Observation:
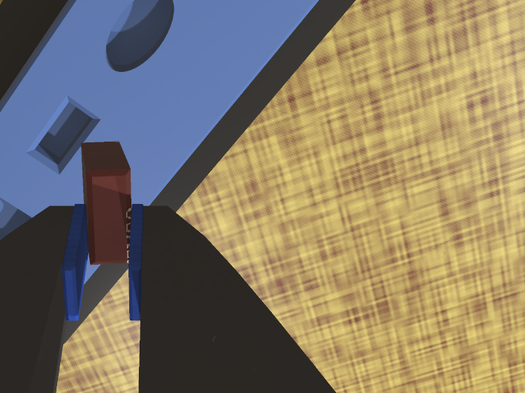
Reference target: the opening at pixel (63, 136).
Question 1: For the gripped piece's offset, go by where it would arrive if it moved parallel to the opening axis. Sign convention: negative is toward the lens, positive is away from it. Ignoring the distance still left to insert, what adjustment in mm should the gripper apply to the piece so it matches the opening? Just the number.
12.5
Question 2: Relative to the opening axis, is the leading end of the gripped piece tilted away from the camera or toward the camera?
away
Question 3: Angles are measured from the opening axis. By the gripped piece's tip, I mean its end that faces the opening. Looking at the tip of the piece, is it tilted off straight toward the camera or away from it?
Away
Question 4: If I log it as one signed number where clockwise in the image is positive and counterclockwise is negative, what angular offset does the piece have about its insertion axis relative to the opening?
-38°
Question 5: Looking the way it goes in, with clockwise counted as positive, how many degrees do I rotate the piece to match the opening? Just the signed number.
+38
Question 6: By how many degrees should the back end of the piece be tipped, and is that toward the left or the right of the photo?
4°, toward the left.
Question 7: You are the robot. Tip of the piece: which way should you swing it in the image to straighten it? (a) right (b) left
a
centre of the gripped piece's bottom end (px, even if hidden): (101, 182)
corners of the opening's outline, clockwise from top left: (68, 103), (92, 120), (57, 167), (34, 151)
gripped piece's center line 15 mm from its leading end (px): (107, 207)
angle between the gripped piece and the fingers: 13 degrees
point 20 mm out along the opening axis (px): (57, 164)
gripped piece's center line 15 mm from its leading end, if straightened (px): (99, 218)
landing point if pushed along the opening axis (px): (106, 94)
